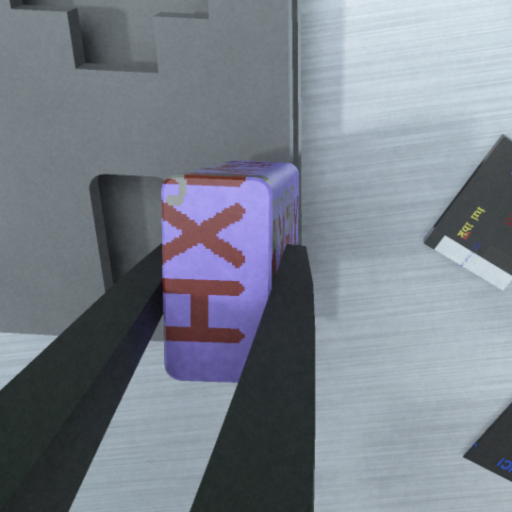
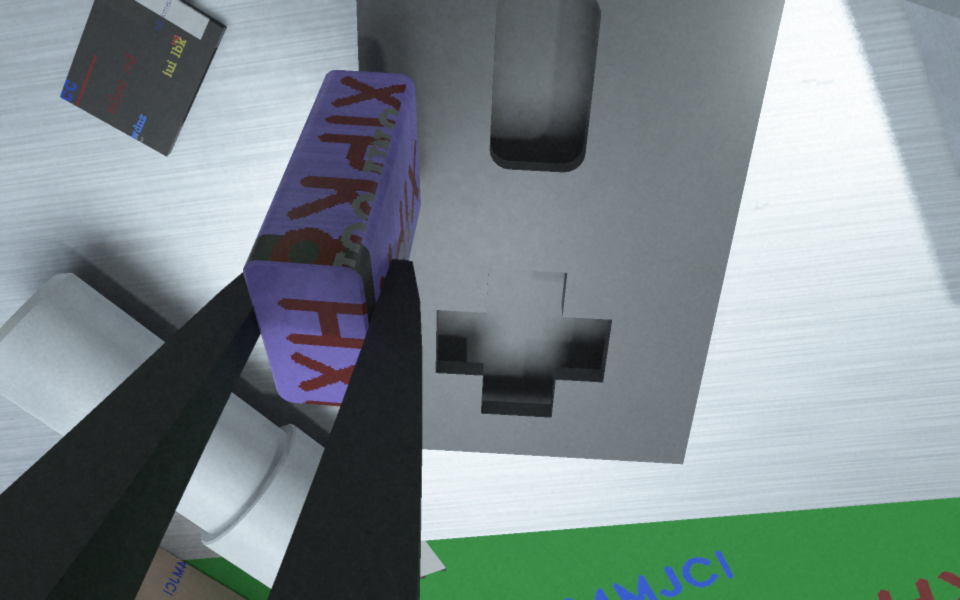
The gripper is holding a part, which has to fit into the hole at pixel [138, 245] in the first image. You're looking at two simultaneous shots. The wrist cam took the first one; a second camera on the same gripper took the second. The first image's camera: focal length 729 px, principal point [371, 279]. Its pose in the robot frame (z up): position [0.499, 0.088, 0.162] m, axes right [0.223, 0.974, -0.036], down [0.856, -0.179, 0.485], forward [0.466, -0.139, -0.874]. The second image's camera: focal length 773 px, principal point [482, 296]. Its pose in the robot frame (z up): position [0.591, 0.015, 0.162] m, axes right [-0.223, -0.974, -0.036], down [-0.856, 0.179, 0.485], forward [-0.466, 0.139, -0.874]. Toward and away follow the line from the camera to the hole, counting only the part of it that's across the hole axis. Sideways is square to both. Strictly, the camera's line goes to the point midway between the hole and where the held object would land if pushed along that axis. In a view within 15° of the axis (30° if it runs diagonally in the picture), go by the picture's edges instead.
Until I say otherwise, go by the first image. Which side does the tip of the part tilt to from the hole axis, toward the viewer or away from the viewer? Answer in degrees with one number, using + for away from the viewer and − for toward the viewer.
16.4

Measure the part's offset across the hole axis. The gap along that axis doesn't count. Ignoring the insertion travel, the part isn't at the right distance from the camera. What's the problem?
It's too close to the camera.

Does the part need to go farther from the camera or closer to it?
Farther from the camera, by 22.4 mm.

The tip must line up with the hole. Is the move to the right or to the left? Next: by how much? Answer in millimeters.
Left, 20.8 mm

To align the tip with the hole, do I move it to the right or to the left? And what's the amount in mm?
Left, 20.8 mm

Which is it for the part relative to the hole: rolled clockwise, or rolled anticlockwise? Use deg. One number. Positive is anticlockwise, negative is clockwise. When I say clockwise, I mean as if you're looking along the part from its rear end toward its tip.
0.2
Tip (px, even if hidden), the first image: [260, 235]
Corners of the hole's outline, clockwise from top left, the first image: [86, 172], [173, 177], [186, 310], [107, 306]
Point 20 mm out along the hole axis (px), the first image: [106, 290]
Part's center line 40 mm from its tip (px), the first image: [224, 274]
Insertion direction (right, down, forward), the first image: [0.04, -0.48, 0.87]
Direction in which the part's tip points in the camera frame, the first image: [-0.02, -0.20, 0.98]
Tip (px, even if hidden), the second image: [376, 145]
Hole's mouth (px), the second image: [542, 85]
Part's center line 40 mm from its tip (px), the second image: [325, 312]
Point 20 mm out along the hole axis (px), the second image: [547, 116]
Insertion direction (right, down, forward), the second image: [0.04, -0.48, 0.87]
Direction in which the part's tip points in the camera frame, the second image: [0.09, -0.72, 0.69]
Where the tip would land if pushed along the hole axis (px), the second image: [385, 127]
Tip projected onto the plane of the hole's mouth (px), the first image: [268, 213]

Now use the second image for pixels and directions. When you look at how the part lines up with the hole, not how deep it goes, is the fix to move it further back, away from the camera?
No

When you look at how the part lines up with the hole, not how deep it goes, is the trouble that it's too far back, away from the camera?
Yes
